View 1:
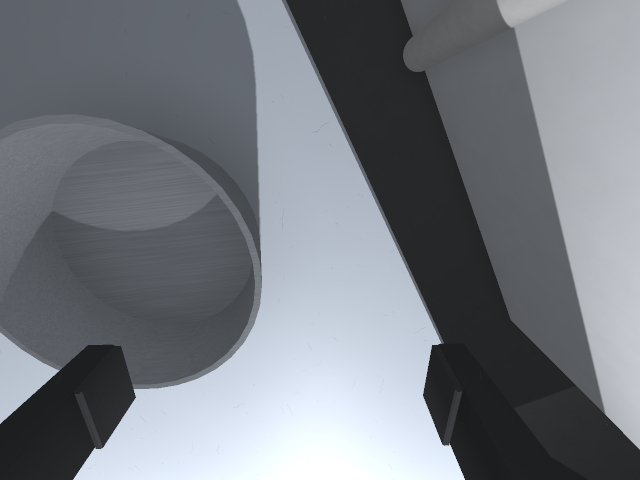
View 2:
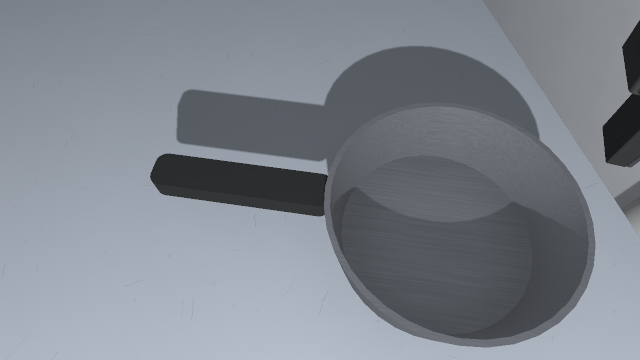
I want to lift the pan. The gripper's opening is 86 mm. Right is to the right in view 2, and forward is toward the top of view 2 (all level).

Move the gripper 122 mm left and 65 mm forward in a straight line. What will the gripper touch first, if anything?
Nothing
